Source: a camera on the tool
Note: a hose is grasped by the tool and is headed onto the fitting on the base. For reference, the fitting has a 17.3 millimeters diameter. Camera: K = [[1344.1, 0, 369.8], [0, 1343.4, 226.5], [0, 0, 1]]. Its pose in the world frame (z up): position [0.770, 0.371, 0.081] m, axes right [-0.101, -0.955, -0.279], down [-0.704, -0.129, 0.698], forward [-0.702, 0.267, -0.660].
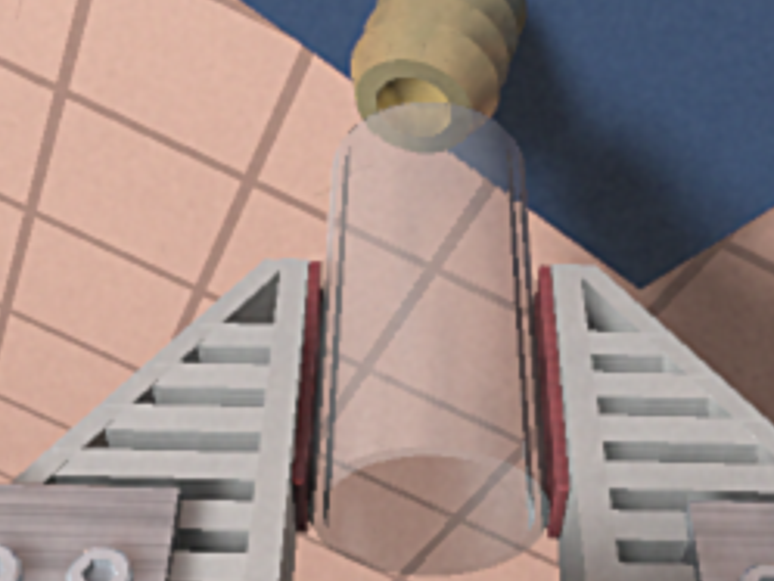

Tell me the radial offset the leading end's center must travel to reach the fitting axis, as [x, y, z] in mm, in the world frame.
[0.0, 4.2, 0.0]
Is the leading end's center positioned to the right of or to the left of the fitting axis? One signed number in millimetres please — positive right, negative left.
4.0
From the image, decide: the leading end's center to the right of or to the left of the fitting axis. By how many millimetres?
4.0 mm right
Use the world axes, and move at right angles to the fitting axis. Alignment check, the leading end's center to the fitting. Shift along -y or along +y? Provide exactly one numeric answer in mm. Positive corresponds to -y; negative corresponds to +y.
-4.2
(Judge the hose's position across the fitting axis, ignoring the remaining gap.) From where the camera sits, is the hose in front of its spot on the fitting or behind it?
in front
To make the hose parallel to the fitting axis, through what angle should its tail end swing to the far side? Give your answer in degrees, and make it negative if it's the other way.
4
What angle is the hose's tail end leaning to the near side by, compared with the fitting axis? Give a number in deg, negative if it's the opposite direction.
4
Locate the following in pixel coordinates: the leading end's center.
(427, 172)
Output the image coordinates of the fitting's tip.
(413, 107)
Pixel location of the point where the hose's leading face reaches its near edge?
(454, 102)
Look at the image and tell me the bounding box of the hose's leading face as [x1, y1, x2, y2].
[332, 100, 524, 238]
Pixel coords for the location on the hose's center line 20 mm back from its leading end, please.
(428, 318)
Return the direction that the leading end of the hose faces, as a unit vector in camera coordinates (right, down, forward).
[0.03, -0.72, 0.69]
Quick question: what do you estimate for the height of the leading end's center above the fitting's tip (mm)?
9.9
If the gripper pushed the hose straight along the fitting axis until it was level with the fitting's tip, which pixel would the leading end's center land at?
(450, 112)
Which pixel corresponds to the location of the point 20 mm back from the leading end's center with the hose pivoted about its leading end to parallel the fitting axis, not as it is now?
(375, 313)
